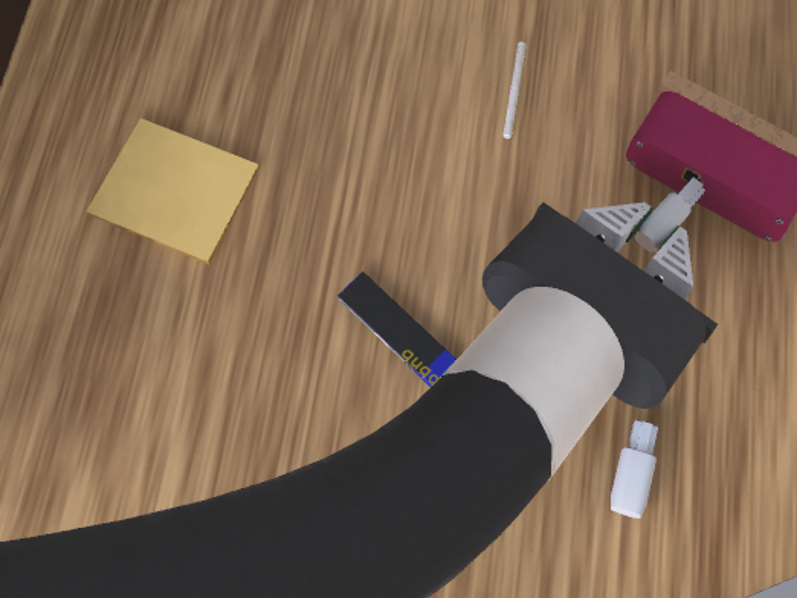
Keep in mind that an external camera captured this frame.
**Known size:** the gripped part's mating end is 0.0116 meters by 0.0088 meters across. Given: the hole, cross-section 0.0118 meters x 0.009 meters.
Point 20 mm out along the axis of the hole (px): (673,205)
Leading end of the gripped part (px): (696,185)
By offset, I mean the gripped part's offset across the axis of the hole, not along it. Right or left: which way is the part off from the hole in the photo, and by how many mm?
Right, 4.7 mm
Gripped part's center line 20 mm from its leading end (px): (673,210)
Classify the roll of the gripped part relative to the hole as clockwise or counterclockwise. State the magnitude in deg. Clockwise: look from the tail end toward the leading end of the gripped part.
Unclear from this view: probably between 6° clockwise and 26° counterclockwise. I'd look again from closer, or from another side.
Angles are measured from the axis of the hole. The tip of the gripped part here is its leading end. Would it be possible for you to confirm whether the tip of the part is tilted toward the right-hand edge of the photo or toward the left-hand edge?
It is tilted toward the right-hand edge.
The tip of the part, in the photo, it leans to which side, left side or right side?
right
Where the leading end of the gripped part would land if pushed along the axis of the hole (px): (697,184)
